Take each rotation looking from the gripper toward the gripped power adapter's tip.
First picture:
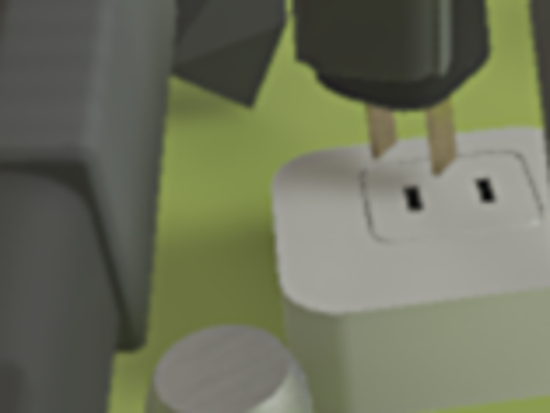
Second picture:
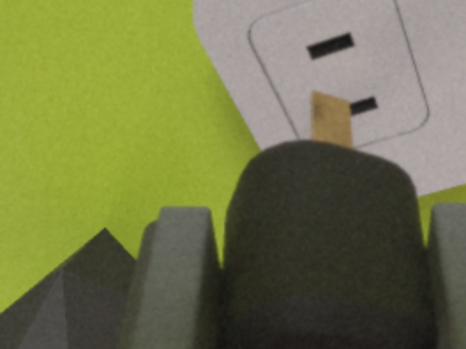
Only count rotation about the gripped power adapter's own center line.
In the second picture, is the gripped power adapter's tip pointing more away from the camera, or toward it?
Away

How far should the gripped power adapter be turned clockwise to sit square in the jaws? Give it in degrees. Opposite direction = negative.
-21

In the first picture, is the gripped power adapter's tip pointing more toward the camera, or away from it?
Away
